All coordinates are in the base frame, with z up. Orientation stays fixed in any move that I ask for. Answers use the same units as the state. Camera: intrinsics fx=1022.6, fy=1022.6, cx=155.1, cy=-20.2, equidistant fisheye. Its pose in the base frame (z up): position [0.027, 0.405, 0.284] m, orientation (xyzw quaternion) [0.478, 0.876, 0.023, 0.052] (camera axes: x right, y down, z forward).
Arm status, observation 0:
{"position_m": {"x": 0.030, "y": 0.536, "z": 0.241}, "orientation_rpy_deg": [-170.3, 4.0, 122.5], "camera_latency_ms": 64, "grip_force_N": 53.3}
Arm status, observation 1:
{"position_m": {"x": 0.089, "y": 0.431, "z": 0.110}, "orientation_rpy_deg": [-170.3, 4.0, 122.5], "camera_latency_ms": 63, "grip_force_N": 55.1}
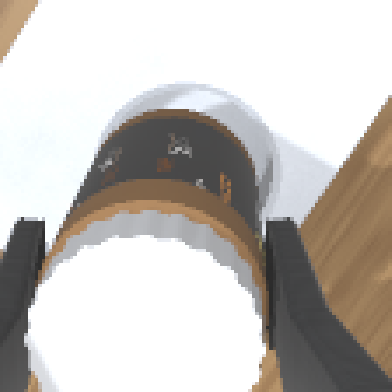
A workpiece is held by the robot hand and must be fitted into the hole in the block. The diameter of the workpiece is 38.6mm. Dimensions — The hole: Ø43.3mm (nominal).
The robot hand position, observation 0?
{"x": 0.030, "y": 0.536, "z": 0.241}
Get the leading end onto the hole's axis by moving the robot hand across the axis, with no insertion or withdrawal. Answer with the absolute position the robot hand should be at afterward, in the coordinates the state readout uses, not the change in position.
{"x": 0.090, "y": 0.434, "z": 0.110}
